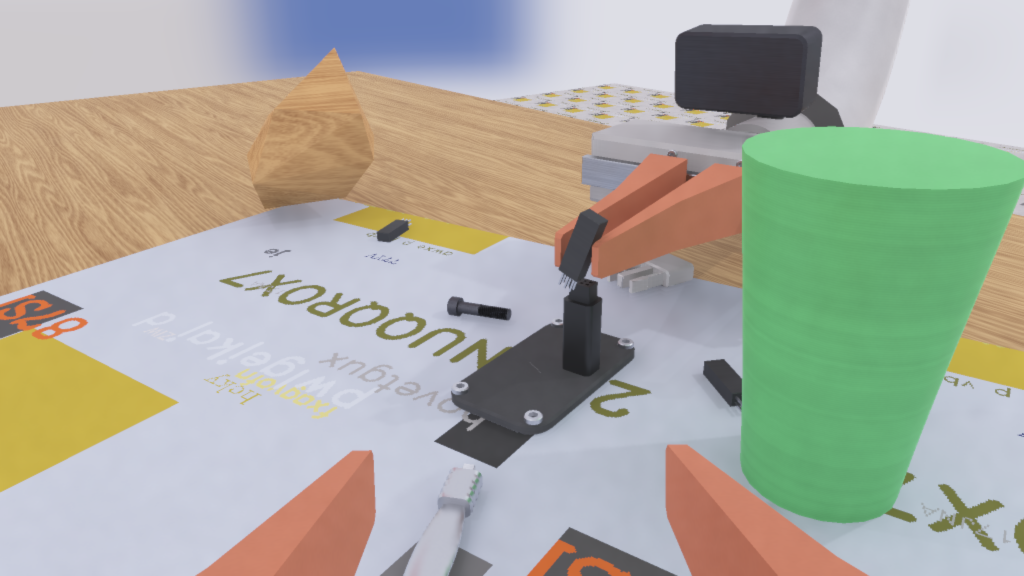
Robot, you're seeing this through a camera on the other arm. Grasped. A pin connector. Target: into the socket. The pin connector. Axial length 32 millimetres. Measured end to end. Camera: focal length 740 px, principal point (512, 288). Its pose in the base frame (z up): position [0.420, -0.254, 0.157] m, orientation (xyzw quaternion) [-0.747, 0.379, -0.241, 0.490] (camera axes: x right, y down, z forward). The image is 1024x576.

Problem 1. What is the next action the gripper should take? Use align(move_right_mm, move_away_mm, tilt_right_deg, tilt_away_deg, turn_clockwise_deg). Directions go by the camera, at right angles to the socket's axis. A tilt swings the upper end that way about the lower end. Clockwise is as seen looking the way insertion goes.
align(6.4, 8.6, -17, 11, -1)
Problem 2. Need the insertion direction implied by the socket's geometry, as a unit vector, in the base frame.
[0.00, 0.00, -1.00]
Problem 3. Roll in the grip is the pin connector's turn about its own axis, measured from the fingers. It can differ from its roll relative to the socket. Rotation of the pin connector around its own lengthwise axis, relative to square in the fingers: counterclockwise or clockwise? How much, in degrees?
Hard to tell from this view: somewhere between 9° clockwise and 22° counterclockwise. A closer look or another angle would help.
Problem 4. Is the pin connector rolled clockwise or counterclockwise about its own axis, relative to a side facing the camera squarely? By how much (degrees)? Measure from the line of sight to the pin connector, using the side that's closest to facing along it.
Hard to tell from this view: somewhere between 44° clockwise and 13° clockwise. I'd look again from closer, or from another side.
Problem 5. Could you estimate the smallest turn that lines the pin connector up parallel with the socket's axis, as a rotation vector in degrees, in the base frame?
[-20, 0, 0]
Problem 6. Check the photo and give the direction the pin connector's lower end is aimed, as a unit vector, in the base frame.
[0.00, 0.35, -0.94]
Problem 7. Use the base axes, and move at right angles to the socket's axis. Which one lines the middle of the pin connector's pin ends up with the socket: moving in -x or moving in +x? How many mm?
10.7 mm +x
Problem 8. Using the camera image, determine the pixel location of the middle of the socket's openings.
(583, 282)
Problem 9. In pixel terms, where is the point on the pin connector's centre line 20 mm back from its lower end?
(583, 243)
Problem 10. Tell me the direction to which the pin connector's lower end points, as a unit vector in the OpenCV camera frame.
[-0.27, 0.78, 0.57]
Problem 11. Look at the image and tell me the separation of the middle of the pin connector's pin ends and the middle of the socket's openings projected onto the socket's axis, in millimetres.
1.6
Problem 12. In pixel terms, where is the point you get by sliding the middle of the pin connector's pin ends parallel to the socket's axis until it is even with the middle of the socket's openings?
(566, 290)
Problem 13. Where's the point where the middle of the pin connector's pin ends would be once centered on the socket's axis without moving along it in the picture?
(583, 278)
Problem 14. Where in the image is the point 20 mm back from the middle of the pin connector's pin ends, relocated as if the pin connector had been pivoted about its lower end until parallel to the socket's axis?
(567, 236)
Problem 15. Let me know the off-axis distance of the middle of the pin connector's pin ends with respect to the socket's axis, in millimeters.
10.8
